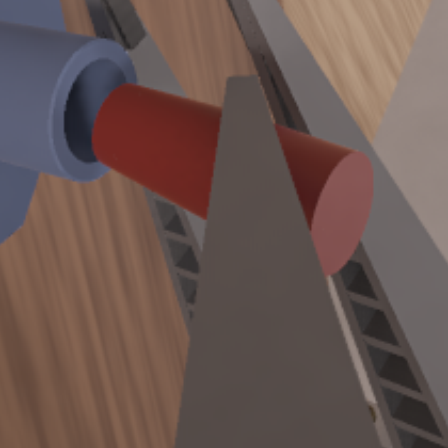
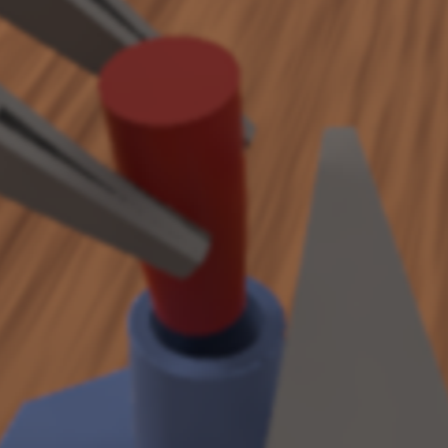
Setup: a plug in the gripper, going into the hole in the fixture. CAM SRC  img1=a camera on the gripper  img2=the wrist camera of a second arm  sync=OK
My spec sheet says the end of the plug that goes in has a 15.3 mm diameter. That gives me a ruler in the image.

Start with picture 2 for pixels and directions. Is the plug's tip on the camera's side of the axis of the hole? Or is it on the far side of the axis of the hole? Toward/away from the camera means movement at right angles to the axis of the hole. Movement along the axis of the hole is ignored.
camera's side
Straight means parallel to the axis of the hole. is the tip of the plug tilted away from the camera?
yes
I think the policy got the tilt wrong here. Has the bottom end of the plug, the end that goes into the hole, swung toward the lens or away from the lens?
away
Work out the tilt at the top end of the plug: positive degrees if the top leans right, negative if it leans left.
-5°
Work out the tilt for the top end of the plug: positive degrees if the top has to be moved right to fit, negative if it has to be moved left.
+5°
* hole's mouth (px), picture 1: (97, 110)
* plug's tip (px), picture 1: (119, 124)
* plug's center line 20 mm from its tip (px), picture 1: (230, 168)
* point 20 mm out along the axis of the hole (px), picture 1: (207, 135)
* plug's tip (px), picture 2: (199, 298)
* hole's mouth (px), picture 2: (207, 319)
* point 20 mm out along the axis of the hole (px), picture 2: (207, 207)
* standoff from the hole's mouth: 4.6 mm
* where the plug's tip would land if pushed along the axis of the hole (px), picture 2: (199, 323)
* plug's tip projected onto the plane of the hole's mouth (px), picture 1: (95, 118)
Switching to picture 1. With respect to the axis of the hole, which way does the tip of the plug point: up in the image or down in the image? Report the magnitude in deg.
7° up
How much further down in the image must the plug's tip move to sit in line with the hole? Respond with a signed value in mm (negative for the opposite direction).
-1.2
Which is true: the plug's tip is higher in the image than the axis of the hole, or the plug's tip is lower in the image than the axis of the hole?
lower
